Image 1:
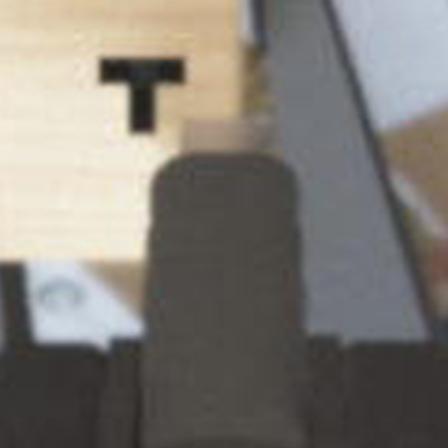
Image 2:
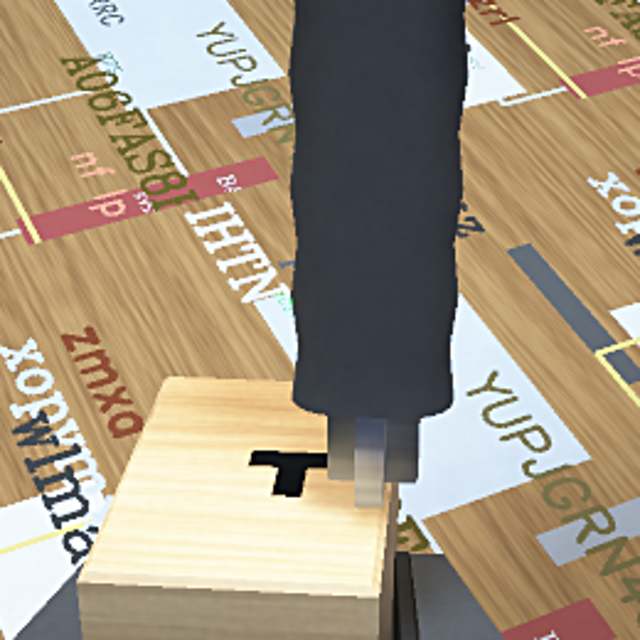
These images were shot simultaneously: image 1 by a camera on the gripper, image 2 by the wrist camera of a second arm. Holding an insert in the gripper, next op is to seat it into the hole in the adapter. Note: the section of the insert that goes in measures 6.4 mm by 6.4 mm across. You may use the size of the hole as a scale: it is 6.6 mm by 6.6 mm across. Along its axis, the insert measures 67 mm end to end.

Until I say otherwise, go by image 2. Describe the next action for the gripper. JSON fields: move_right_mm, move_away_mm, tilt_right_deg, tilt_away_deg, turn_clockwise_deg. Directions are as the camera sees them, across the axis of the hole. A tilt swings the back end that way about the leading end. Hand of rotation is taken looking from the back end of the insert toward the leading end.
{"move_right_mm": -5.7, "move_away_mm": 4.7, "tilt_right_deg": 0, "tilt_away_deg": -3, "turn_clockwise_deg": 0}
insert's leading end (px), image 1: x=223, y=155
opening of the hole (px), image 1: x=141, y=96
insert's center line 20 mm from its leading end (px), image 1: x=223, y=295
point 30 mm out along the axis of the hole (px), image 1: x=125, y=331
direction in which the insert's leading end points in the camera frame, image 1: [0.00, -0.31, 0.95]
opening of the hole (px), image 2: x=291, y=473
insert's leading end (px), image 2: x=371, y=487
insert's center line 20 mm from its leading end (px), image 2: x=376, y=207
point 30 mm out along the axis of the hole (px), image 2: x=284, y=56
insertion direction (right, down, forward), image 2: [0.00, 0.86, 0.51]
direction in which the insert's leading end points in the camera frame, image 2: [-0.01, 0.89, 0.46]
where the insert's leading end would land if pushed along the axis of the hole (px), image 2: x=371, y=506
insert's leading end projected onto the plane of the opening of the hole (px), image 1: x=223, y=145
